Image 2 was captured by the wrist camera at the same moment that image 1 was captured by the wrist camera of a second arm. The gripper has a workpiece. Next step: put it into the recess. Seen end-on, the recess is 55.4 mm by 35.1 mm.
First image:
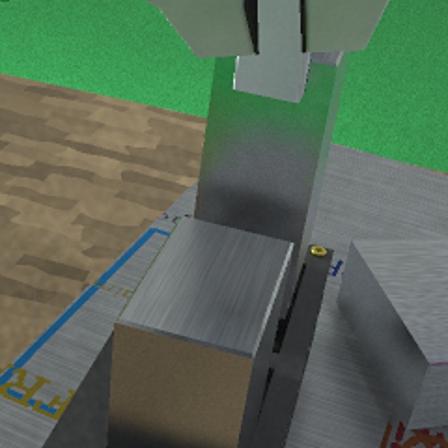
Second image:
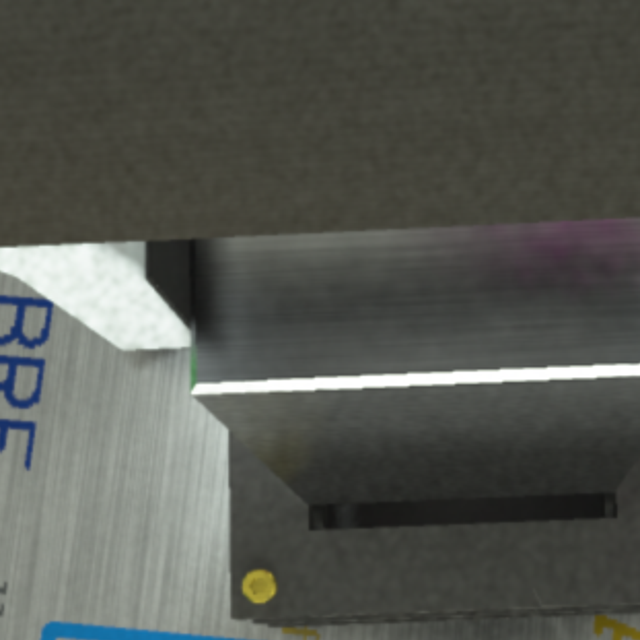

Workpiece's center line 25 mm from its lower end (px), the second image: (452, 370)
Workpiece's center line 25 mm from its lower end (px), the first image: (263, 199)
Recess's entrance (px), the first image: (243, 292)
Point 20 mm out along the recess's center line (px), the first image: (252, 242)
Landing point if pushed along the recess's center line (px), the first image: (246, 293)

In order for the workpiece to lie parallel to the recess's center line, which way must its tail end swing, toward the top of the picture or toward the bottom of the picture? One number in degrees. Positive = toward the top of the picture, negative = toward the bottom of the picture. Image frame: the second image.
0.0
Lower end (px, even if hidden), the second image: (457, 407)
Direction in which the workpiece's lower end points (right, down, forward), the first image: [-0.17, 0.88, 0.44]
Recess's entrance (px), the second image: (459, 428)

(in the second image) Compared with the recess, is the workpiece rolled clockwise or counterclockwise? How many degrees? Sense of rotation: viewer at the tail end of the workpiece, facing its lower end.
0.0°
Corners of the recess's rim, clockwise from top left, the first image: (213, 241), (307, 264), (279, 353), (169, 325)
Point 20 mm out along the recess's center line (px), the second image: (456, 402)
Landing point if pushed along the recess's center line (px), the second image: (458, 421)
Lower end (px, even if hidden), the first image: (251, 265)

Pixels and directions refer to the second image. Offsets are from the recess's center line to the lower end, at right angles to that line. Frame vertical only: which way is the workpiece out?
Toward the top
